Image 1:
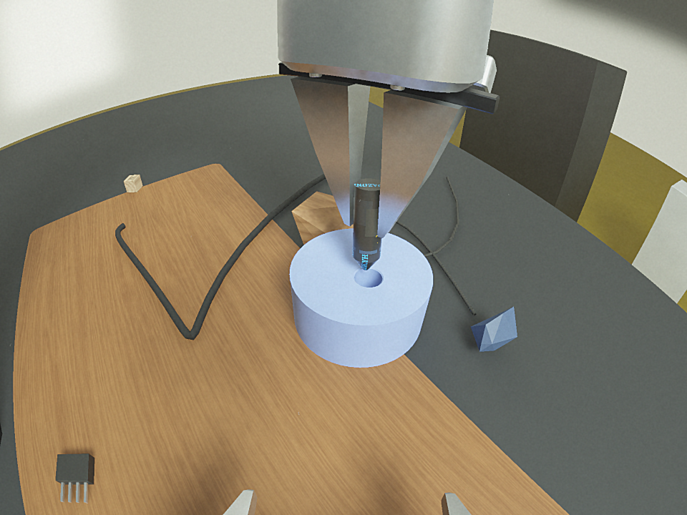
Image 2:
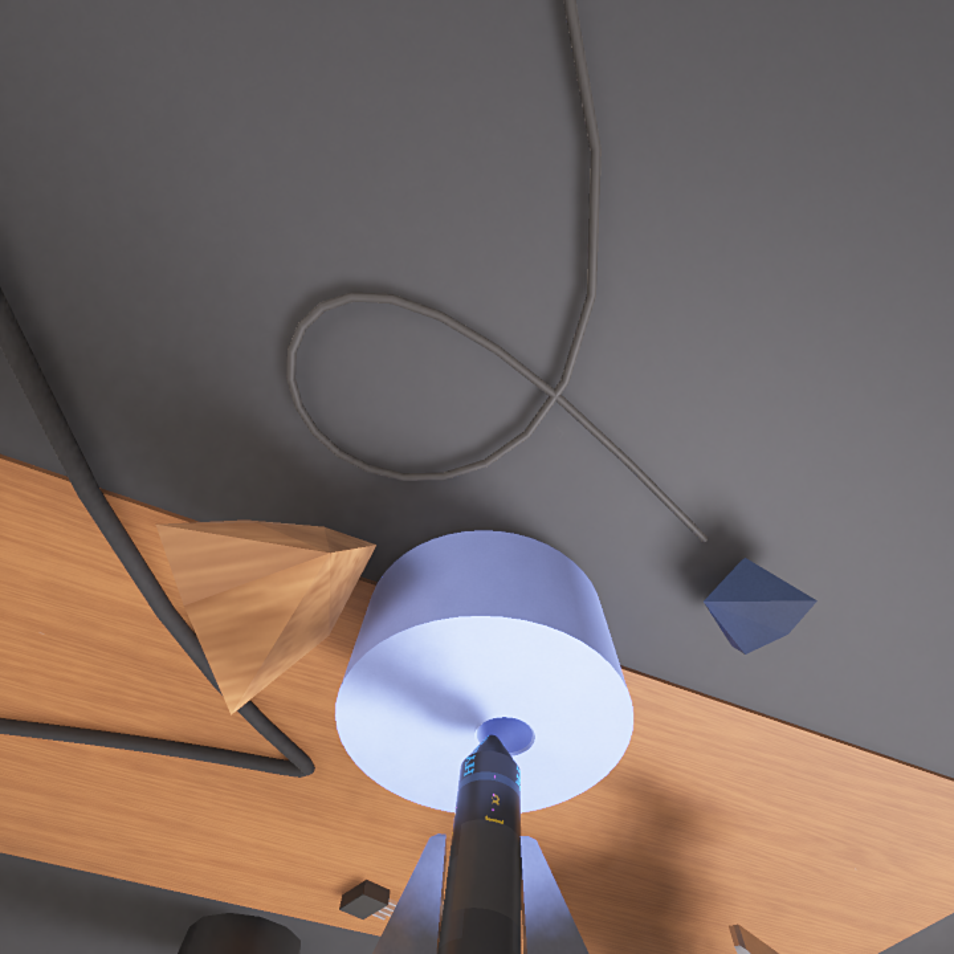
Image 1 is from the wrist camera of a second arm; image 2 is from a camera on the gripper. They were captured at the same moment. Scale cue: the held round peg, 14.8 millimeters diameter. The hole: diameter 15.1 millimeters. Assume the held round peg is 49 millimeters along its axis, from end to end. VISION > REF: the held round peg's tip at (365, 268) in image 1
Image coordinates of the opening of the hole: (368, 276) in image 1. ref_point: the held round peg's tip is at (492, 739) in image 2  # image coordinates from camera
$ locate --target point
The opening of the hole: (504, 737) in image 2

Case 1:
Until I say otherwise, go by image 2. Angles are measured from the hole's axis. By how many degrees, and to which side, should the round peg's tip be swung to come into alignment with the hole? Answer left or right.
3 degrees, left
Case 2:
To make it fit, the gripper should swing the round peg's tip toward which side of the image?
Left
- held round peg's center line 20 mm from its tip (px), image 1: (367, 236)
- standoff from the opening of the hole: 2.5 mm
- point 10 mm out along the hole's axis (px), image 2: (505, 775)
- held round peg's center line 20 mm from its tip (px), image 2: (487, 820)
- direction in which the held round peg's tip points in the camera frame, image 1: [-0.02, 0.82, 0.57]
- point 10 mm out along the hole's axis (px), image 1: (369, 262)
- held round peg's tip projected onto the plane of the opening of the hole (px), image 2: (492, 730)
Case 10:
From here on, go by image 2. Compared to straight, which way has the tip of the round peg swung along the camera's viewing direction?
Away from the camera
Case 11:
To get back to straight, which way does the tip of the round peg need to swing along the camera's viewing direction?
Toward the camera
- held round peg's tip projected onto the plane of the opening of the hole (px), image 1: (365, 271)
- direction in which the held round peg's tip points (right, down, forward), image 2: [0.08, -0.37, 0.92]
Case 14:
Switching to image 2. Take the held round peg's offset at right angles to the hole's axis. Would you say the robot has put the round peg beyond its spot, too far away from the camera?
No
